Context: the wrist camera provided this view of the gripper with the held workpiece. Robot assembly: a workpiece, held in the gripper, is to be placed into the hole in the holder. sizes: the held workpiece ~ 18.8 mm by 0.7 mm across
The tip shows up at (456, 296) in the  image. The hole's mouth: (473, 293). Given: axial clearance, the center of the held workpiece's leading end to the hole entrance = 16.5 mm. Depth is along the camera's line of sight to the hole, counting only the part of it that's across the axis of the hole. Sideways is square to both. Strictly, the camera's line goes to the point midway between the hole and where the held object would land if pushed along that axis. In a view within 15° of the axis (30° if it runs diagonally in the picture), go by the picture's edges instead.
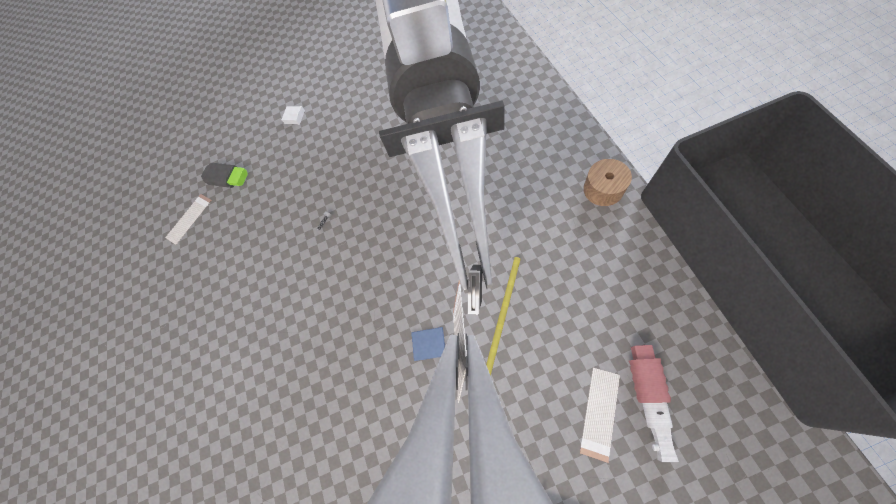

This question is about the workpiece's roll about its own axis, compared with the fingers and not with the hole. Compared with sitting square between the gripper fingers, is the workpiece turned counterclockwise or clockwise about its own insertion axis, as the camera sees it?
Clockwise
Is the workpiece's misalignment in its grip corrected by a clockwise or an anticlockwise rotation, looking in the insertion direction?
Anticlockwise
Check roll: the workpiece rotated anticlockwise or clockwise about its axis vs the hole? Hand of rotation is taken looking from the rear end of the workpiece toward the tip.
clockwise
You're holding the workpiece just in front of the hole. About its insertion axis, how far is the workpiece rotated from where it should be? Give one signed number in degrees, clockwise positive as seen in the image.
+9.6°
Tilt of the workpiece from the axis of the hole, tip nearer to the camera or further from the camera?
nearer
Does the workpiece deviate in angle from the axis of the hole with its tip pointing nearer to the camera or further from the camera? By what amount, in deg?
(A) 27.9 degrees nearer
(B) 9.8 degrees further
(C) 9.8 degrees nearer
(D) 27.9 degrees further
C
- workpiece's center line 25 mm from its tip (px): (458, 325)
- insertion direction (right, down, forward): [0.18, -0.15, 0.97]
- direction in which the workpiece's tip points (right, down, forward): [-0.01, -0.41, 0.91]
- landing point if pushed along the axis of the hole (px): (460, 288)
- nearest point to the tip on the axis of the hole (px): (470, 302)
